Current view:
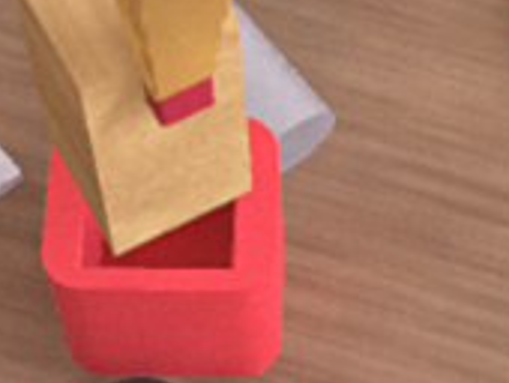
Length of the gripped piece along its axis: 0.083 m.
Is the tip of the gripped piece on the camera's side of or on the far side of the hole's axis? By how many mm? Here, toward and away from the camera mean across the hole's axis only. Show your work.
Lower end at [150, 163], hole at [160, 200]
Gap along the axis ≈ 31.8 mm
Pushed straight in, it lands at [159, 218]
Its miss has a component of 17.4 px towards the camera
Scale that way ≈ 3.2 px/mm
Offset = 17.4 / 3.2 = 5.4 mm
So: 5.4 mm to the camera's side
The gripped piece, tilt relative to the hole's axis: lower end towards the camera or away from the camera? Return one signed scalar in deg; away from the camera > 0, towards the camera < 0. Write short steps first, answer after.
Lower end at [150, 163]
50 mm back along its center line: [133, 64]
If it were straight, that would be at [133, 64]
The difference has a component of 0.0 px away from the camera
At about 3.53 px/mm, that's 0.0 / 3.53 = 0.0 mm
Its back end leans asin(0.0 / 50) = 0° that way
So: 0
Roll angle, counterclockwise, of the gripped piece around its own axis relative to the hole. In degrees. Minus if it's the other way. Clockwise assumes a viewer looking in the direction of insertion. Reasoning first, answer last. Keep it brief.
Across its lower end, its midline runs from [81, 195] to [216, 131]
Matched to the hole, that would run from [74, 162] to [225, 164]
So it's rolled about 30° counterclockwise
So: 30
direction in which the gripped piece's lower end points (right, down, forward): [-0.03, 0.47, 0.88]
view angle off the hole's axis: 28 degrees
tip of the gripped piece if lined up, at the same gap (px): [151, 144]
